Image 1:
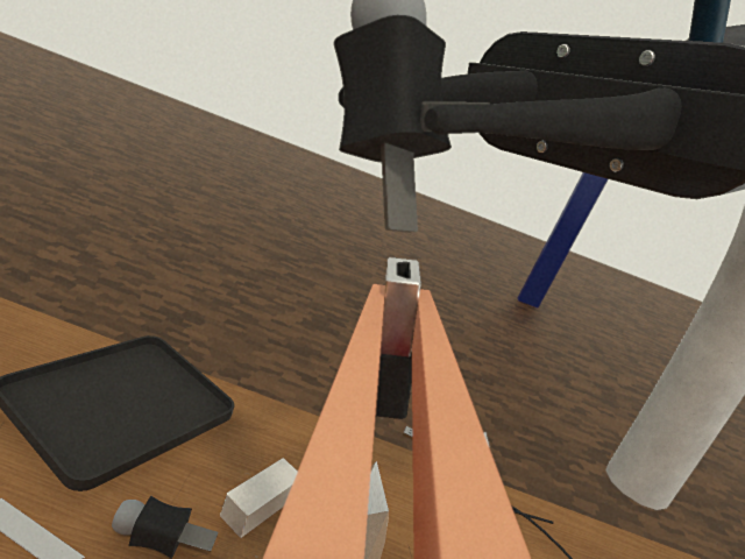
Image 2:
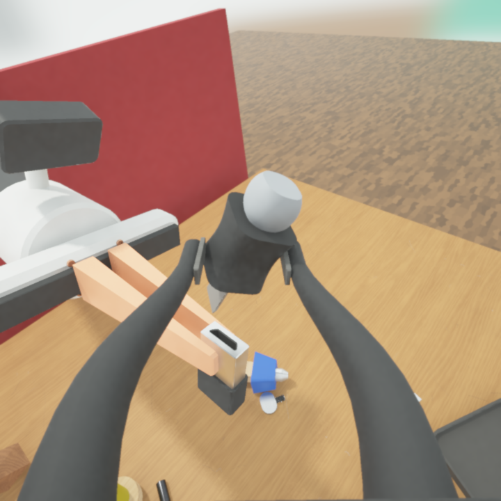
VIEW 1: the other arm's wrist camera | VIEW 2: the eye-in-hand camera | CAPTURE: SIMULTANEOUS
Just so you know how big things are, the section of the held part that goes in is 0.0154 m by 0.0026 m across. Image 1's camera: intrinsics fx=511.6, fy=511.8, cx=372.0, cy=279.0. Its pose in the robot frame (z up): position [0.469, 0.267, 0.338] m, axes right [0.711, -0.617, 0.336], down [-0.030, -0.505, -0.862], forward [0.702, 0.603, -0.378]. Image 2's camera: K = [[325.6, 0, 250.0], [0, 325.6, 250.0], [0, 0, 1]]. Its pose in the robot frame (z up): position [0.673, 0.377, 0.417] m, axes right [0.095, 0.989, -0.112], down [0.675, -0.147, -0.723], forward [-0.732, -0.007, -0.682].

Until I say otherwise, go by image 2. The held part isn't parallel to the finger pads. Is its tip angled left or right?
left
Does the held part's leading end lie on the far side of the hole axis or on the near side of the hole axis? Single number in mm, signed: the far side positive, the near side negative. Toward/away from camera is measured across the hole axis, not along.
9.8
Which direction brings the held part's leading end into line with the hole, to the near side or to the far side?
near side
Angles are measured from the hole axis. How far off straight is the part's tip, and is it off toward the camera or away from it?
6°, away from the camera
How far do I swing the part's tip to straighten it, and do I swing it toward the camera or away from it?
6°, toward the camera
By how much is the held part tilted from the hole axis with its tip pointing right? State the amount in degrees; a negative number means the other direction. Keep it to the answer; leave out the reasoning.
-21
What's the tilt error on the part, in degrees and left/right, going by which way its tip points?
21° left
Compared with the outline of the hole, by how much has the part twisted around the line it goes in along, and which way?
Clockwise, 32°.
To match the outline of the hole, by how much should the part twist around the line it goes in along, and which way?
Anticlockwise, 32°.
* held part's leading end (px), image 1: [400, 230]
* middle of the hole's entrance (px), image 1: [403, 269]
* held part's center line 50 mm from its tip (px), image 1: [390, 51]
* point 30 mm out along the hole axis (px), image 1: [416, 171]
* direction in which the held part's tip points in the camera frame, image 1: [0.05, 1.00, 0.00]
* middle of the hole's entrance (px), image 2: [224, 338]
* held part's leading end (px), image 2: [211, 300]
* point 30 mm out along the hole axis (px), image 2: [227, 290]
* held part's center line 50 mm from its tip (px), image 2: [260, 221]
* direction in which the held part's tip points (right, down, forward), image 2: [-0.44, 0.69, 0.57]
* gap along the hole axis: 14.8 mm
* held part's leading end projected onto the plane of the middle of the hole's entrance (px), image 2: [211, 322]
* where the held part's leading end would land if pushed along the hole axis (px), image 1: [394, 280]
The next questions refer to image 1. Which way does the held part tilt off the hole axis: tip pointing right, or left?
right
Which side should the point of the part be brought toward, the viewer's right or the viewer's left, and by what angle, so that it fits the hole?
The viewer's left, 10°
